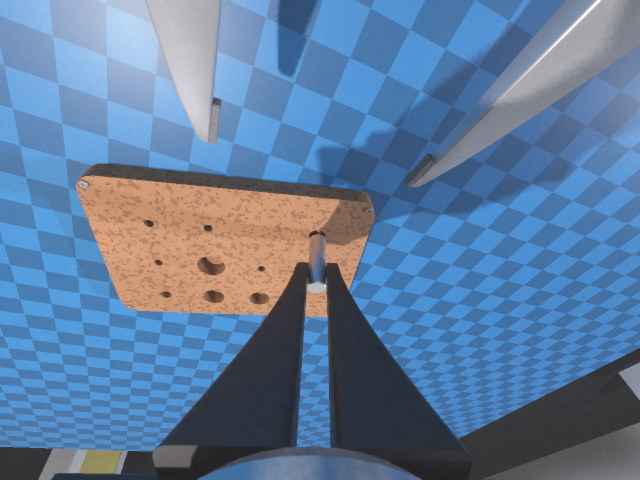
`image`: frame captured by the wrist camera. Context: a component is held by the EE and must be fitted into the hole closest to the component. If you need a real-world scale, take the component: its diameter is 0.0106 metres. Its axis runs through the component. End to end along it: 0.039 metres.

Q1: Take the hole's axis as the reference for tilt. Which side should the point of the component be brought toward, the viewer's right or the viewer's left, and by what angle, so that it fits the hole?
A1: The viewer's left, 4.9°
